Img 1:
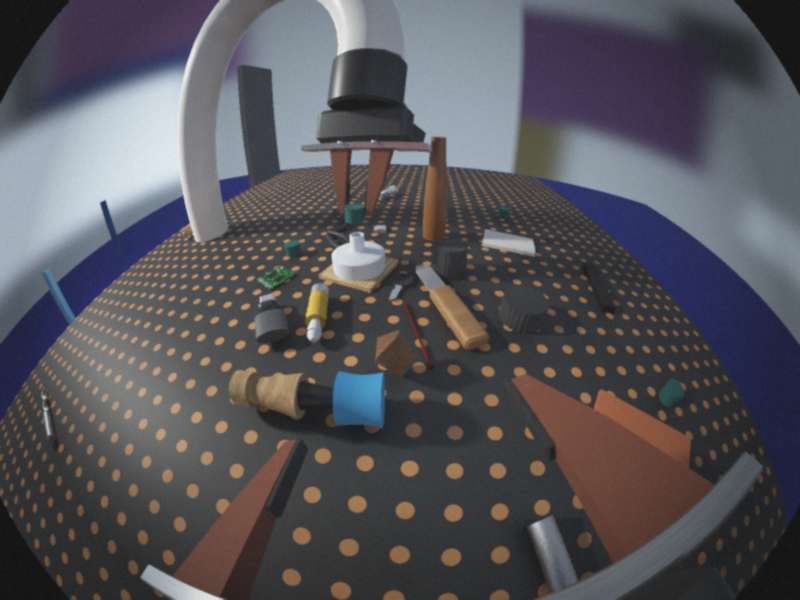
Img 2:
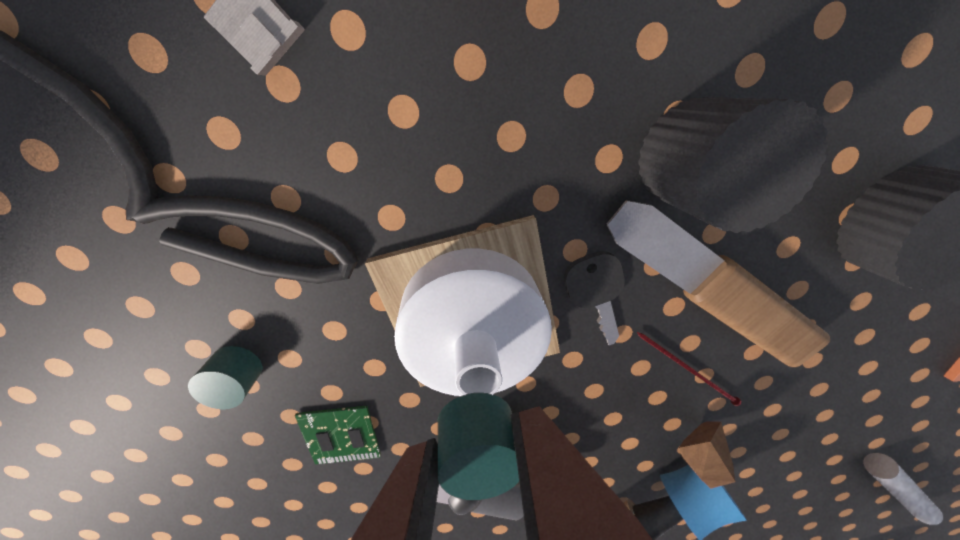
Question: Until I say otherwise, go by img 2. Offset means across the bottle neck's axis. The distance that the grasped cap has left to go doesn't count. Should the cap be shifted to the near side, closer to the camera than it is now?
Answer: No

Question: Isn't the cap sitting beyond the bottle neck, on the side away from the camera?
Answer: No

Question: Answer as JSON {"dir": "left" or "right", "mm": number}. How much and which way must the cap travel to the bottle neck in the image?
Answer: {"dir": "right", "mm": 2.0}

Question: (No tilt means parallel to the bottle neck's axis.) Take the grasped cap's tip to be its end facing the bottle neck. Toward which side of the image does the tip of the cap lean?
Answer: Left

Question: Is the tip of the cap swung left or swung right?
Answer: It's swung left.
